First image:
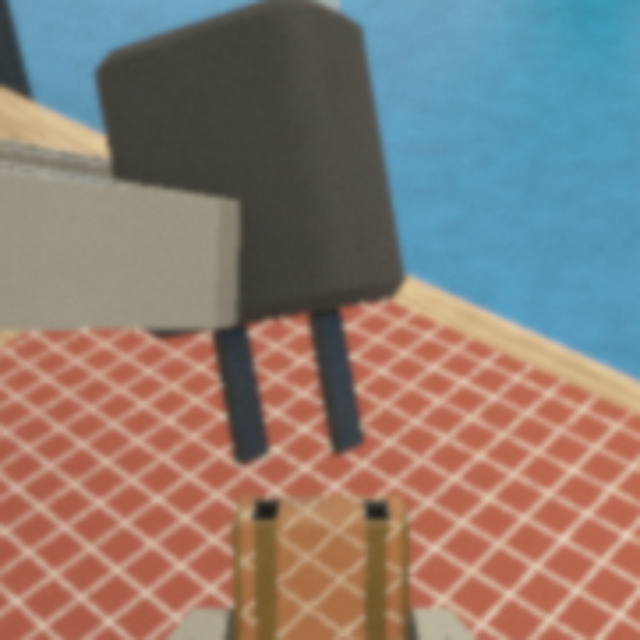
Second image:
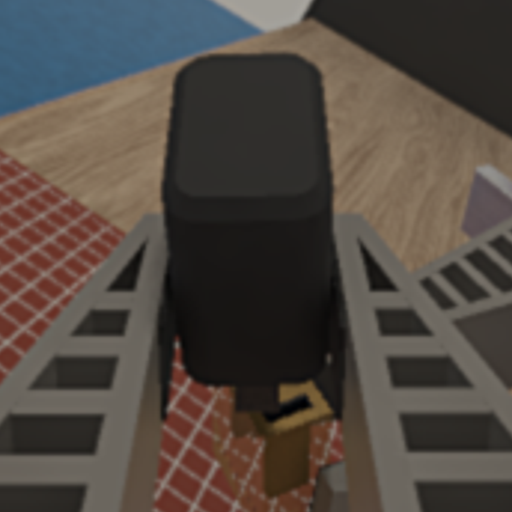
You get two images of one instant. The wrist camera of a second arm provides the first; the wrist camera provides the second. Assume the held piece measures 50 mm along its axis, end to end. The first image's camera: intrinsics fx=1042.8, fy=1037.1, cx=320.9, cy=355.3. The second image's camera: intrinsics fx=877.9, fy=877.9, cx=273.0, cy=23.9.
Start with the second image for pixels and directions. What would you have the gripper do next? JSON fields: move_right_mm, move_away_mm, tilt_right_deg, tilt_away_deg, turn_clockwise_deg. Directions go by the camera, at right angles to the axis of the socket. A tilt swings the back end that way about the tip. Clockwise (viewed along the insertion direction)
{"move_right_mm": 1.8, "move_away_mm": 3.6, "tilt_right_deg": 1, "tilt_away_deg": 12, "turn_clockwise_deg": -25}
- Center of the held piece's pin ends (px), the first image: (300, 456)
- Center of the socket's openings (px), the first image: (321, 509)
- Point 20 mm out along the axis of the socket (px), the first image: (321, 337)
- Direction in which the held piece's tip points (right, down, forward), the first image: [0.17, 0.98, 0.04]
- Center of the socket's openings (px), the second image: (269, 379)
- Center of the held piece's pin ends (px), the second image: (257, 369)
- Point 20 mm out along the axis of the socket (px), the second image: (269, 276)
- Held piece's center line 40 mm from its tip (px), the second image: (249, 177)
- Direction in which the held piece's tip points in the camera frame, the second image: [0.01, 0.82, 0.57]
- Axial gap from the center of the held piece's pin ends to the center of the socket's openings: 6 mm
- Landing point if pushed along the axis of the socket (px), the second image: (257, 397)
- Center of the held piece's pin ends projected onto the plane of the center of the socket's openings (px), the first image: (300, 501)
